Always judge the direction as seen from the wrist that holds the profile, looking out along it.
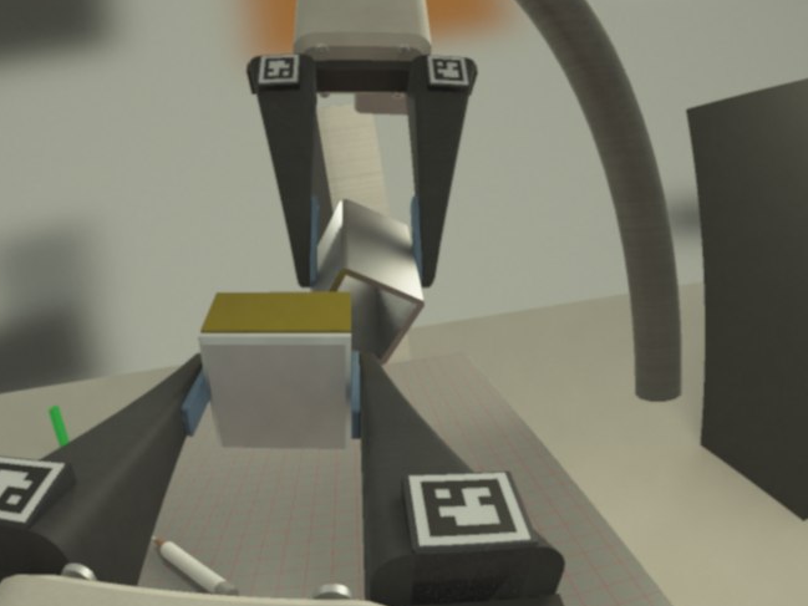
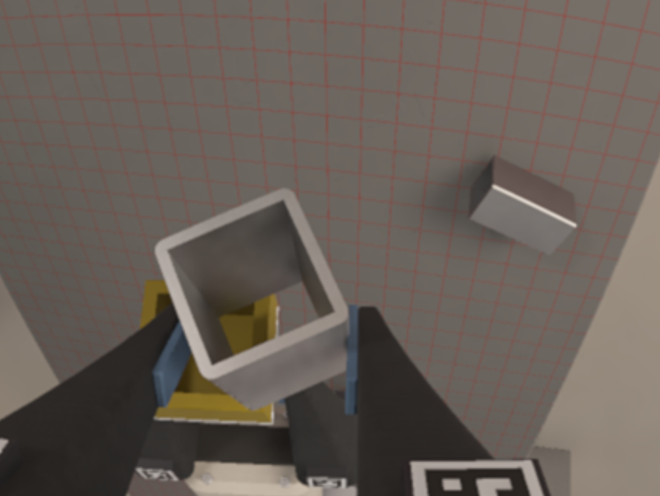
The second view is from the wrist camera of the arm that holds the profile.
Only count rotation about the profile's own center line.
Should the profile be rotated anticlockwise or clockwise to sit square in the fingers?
Clockwise

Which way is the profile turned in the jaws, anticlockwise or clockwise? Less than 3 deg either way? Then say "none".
Anticlockwise
